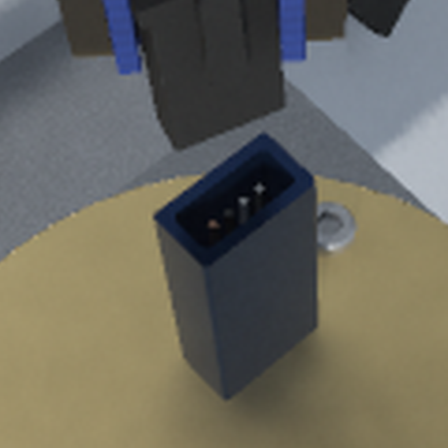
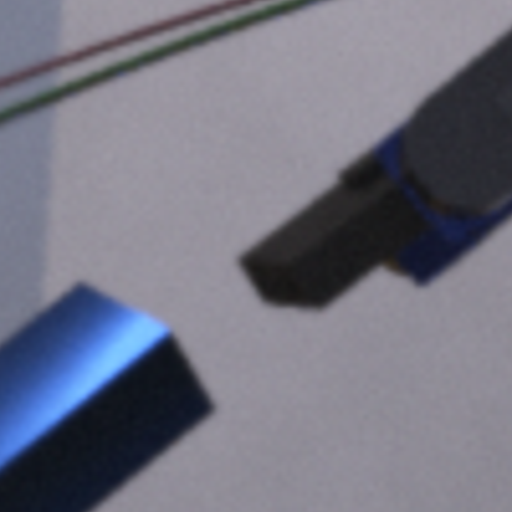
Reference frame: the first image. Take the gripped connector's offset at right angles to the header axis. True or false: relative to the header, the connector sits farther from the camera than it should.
True
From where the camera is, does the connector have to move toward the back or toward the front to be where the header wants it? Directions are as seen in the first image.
front
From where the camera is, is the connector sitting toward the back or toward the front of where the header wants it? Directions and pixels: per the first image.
back
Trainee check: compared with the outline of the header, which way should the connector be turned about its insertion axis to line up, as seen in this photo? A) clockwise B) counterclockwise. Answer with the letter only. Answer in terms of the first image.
B
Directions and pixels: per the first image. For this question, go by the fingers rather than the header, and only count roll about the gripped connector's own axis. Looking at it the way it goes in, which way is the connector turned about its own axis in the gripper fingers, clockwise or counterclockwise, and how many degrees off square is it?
21° counterclockwise
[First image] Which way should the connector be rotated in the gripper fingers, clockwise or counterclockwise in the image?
Clockwise
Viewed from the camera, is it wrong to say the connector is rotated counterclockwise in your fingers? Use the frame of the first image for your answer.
No
